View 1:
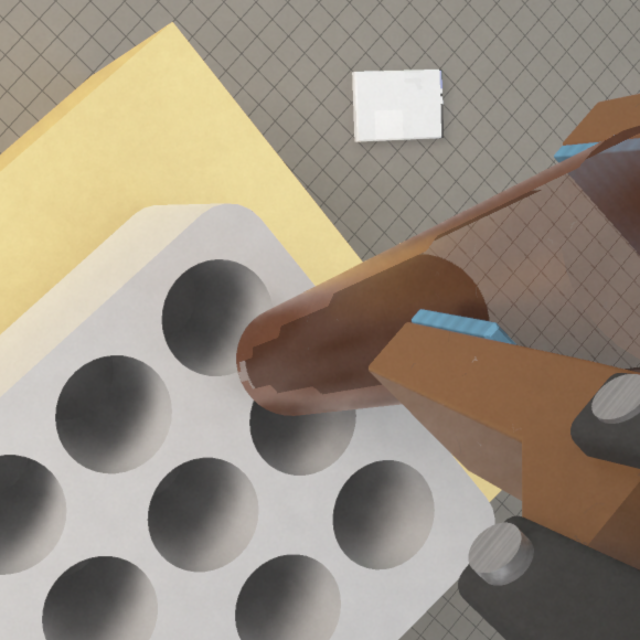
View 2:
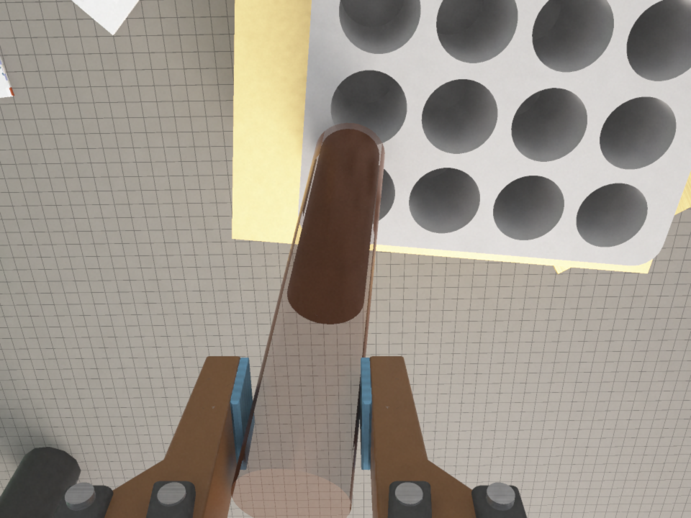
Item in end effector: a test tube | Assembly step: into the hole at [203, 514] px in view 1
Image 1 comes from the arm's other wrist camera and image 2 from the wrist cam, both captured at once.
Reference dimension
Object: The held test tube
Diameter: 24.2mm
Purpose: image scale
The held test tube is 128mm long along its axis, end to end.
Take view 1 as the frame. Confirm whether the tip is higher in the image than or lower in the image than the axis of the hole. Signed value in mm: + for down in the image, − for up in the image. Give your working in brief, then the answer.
Tip at (288, 361), hole at (203, 514)
Gap along the axis ≈ 4.3 mm
Pushed straight in, it lands at (280, 358)
Its miss has a component of 152.7 px up in the image
Scale that way ≈ 4.38 px/mm
Offset = 152.7 / 4.38 = 34.9 mm
=> -34.9

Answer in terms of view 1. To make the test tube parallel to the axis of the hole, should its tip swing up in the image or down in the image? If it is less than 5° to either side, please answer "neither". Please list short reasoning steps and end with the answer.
Tip at (288, 361)
50 mm back along its center line: (372, 336)
If it were straight, that would be at (403, 403)
The difference has a component of 67.0 px up in the image
At about 5.75 px/mm, that's 67.0 / 5.75 = 11.7 mm
Its tail end leans asin(11.7 / 50) = 14° that way, so its tip points down in the image
=> up

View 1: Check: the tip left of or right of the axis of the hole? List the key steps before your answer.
Tip at (288, 361), hole at (203, 514)
Gap along the axis ≈ 4.3 mm
Pushed straight in, it lands at (280, 358)
Its miss has a component of 75.6 px right
Scale that way ≈ 4.2 px/mm
Offset = 75.6 / 4.2 = 18.0 mm
=> right

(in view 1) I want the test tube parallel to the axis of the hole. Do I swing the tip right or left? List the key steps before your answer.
Tip at (288, 361)
50 mm back along its center line: (372, 336)
If it were straight, that would be at (403, 403)
The difference has a component of 27.4 px left
At about 5.29 px/mm, that's 27.4 / 5.29 = 5.2 mm
Its tail end leans asin(5.2 / 50) = 6° that way, so its tip points right
=> left
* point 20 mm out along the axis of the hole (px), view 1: (234, 544)
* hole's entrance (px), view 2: (459, 117)
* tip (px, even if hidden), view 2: (350, 152)
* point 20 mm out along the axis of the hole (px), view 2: (469, 135)
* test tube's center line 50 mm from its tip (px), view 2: (334, 245)
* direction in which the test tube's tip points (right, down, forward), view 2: [0.10, -0.66, 0.74]
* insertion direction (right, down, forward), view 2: [0.00, -0.47, 0.88]
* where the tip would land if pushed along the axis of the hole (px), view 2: (350, 148)
